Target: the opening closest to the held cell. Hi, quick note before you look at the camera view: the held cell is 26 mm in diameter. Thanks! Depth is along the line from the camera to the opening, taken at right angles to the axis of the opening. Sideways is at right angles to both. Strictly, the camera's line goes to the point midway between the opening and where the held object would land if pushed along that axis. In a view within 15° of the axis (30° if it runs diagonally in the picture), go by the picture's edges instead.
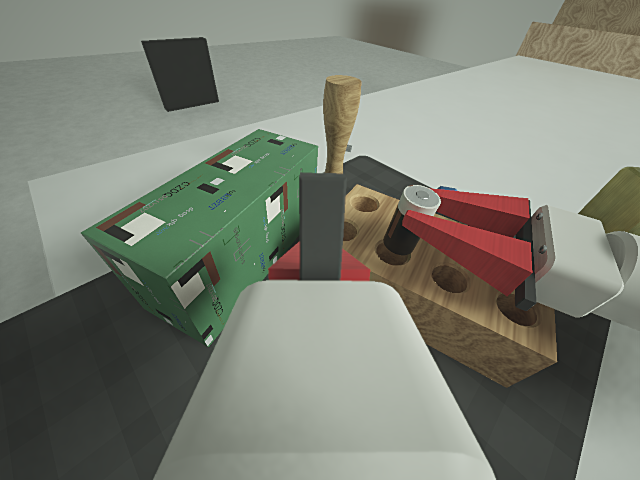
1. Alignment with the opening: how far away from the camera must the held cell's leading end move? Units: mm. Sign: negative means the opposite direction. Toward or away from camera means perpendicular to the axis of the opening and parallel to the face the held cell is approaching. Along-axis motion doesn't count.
-5.1
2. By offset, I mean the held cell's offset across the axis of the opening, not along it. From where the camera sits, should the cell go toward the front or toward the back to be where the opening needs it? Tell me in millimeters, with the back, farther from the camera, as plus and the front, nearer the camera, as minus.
-5.1 mm
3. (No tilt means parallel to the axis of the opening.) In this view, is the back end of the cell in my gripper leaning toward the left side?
No
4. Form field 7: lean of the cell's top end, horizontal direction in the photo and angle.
Right, 3°
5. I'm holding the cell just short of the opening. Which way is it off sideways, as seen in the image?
Right.
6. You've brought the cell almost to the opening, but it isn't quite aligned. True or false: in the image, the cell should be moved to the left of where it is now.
True
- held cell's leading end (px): [398, 243]
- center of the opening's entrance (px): [392, 251]
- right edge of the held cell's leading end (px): [413, 249]
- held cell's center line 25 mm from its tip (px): [409, 221]
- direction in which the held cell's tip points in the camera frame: [-0.11, 0.67, 0.73]
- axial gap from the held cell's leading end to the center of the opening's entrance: 6.0 mm
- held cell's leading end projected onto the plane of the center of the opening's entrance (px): [396, 248]
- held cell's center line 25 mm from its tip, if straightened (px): [407, 221]
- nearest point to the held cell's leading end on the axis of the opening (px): [394, 246]
